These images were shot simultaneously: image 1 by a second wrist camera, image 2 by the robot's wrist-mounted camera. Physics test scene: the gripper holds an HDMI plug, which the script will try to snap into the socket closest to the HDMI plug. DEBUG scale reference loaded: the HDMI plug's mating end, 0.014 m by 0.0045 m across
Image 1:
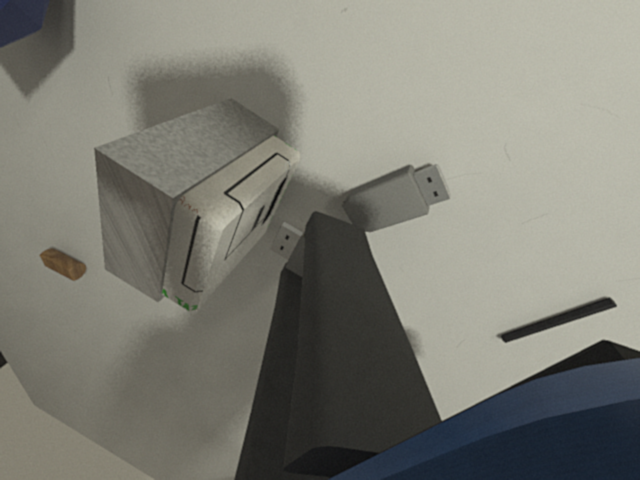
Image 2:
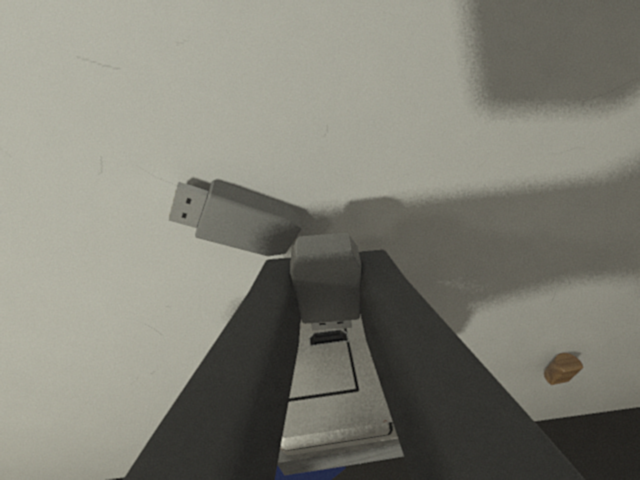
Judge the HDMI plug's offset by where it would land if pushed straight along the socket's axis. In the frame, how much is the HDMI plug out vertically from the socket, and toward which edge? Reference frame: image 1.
1 mm, toward the bottom edge
